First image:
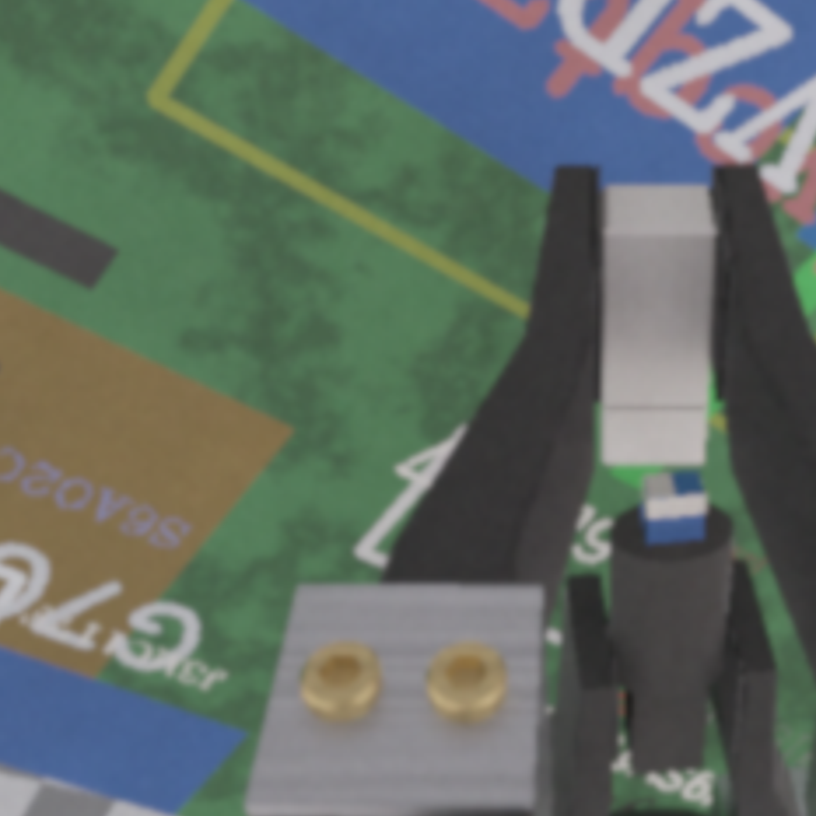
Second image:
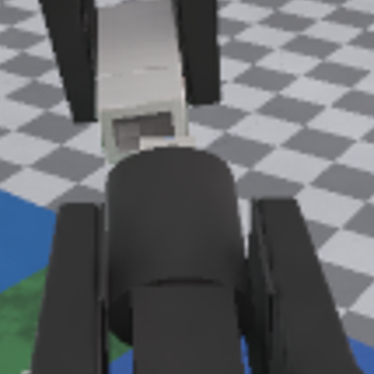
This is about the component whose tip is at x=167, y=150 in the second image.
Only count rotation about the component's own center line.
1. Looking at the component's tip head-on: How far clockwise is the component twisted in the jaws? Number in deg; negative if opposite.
0
